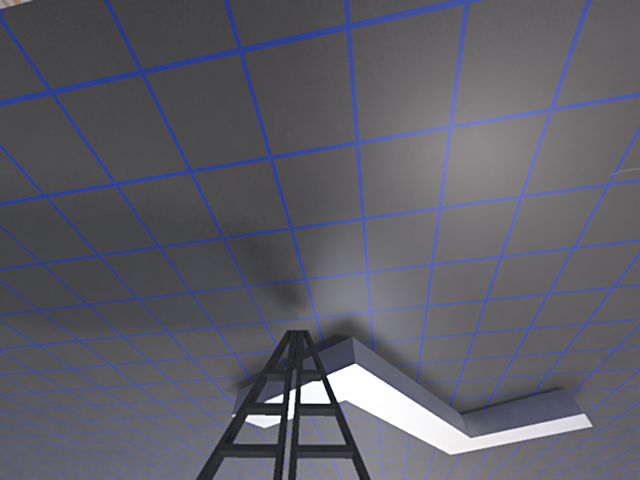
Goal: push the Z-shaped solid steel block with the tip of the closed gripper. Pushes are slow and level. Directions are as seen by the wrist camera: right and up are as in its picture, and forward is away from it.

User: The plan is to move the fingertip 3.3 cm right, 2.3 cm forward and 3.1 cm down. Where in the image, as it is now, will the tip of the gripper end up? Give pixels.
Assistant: [364, 376]

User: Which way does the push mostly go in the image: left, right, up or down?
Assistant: right

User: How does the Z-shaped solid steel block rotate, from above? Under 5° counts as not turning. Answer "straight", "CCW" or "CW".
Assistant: straight

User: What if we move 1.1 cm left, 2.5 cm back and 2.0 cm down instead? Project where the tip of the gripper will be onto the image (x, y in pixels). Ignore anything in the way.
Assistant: [257, 423]
